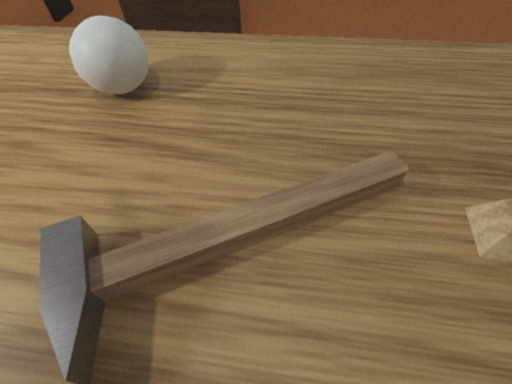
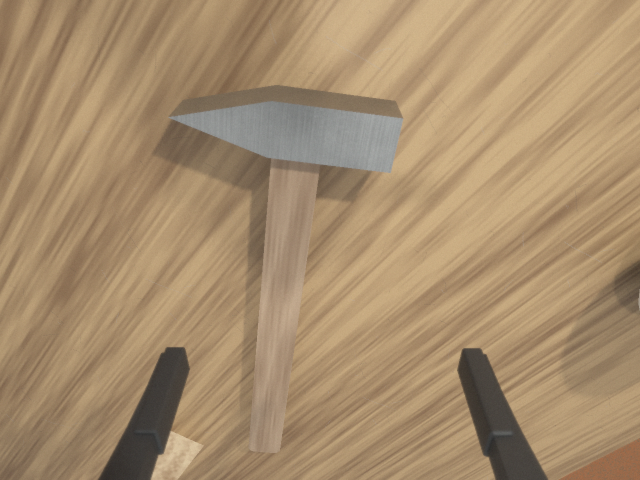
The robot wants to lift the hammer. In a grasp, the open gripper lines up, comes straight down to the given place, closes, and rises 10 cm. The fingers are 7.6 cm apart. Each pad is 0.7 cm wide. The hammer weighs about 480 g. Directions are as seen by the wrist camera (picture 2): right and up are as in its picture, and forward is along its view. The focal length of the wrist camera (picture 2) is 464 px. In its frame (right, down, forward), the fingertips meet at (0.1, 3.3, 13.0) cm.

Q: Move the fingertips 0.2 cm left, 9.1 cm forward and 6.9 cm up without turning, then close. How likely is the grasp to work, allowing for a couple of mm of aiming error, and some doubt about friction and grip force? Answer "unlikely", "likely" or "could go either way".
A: could go either way

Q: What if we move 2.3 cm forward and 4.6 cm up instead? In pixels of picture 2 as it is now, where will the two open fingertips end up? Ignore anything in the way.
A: (208, 201) and (437, 202)

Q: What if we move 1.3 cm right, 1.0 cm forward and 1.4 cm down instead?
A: (239, 396) and (490, 397)

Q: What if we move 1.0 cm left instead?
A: (152, 359) and (423, 360)
